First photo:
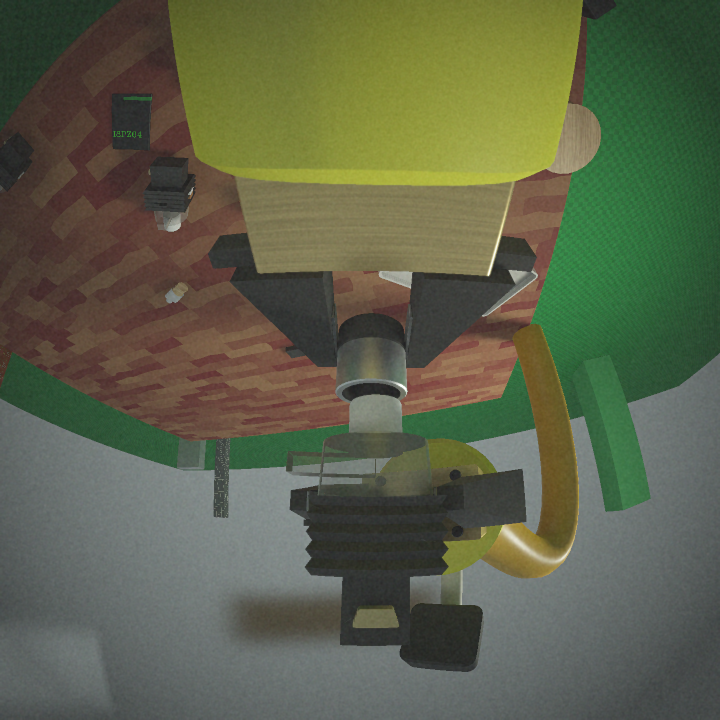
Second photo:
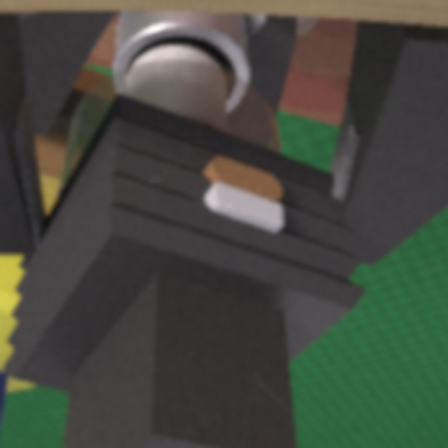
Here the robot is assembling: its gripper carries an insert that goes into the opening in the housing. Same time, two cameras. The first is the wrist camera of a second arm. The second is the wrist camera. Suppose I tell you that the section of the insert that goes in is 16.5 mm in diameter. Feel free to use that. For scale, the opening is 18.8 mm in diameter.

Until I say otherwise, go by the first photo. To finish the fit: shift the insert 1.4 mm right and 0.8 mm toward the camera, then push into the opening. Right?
Not yet. That move goes the wrong way. Shift the insert 1.4 mm left and 0.8 mm toward the camera. Then slide it straight in.
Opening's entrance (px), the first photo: (371, 394)
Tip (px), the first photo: (375, 403)
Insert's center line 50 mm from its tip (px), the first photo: (374, 565)
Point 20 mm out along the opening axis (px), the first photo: (370, 456)
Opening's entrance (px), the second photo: (181, 78)
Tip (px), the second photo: (175, 83)
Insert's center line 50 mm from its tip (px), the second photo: (169, 345)
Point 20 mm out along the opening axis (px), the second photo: (180, 164)
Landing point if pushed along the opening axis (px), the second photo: (175, 72)
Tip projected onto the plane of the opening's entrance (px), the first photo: (375, 395)
